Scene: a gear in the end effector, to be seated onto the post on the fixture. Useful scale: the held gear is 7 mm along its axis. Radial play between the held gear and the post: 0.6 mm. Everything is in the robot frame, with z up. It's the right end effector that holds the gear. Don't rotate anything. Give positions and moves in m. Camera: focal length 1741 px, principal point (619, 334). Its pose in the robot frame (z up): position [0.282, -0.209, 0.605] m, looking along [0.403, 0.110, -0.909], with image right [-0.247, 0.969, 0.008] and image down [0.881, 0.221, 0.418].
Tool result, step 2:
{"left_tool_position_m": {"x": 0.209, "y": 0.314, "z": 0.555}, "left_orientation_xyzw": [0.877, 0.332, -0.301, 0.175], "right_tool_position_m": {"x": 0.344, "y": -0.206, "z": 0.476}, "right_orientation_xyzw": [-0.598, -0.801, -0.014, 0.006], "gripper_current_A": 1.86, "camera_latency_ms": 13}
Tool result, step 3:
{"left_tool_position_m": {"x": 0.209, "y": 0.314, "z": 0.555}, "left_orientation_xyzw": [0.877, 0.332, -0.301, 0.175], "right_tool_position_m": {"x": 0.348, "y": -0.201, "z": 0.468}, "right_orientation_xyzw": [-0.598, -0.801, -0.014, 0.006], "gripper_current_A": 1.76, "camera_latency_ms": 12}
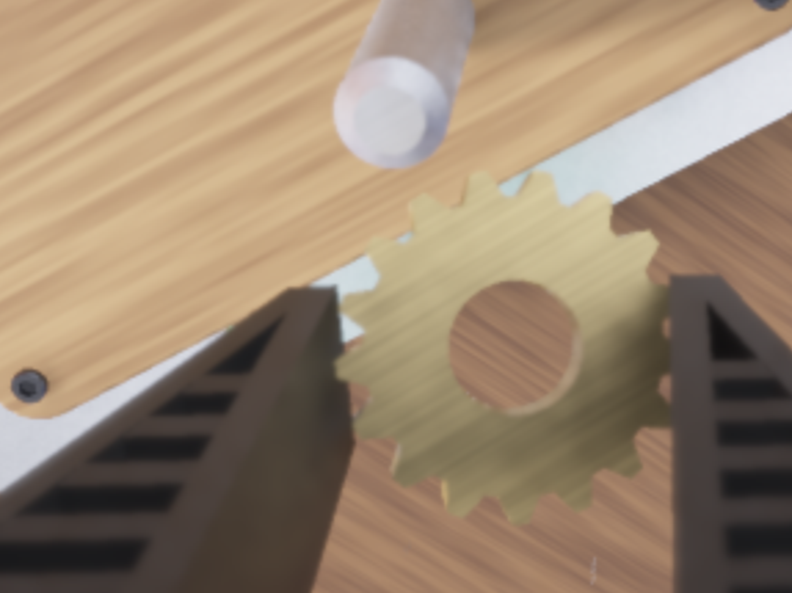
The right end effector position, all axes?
{"x": 0.348, "y": -0.201, "z": 0.468}

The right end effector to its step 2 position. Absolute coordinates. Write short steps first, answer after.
Now at {"x": 0.348, "y": -0.201, "z": 0.468}
Move by {"x": -0.004, "y": -0.005, "z": 0.008}
x: 0.348 - 0.004 = 0.344
y: -0.201 - 0.005 = -0.206
z: 0.468 + 0.008 = 0.476
Final answer: {"x": 0.344, "y": -0.206, "z": 0.476}

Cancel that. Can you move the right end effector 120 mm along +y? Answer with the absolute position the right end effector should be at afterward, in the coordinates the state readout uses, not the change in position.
{"x": 0.348, "y": -0.081, "z": 0.468}

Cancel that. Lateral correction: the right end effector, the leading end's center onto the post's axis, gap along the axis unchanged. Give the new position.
{"x": 0.333, "y": -0.216, "z": 0.468}
